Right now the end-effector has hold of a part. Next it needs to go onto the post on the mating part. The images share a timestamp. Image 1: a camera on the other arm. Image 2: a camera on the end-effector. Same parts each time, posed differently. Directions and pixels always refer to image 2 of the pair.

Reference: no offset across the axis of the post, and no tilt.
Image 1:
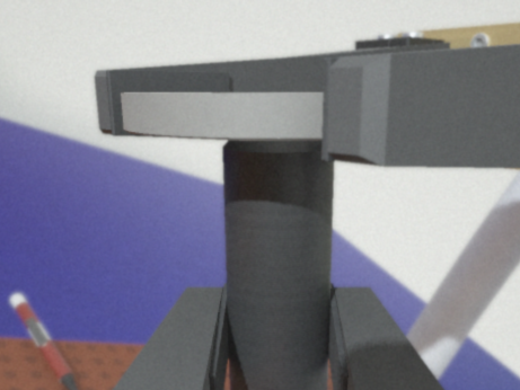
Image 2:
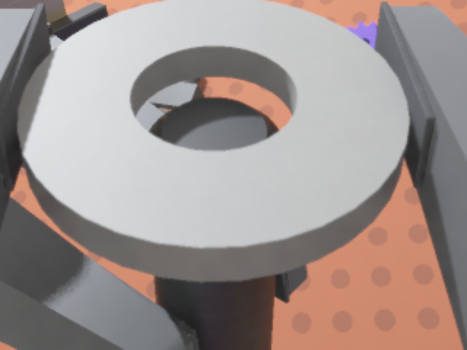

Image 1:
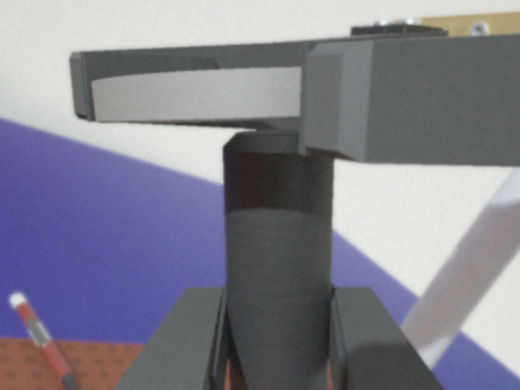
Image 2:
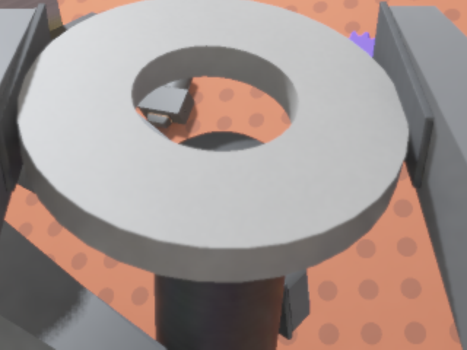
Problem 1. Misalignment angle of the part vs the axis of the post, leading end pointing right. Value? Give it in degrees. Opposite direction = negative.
-2.5
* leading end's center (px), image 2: (212, 126)
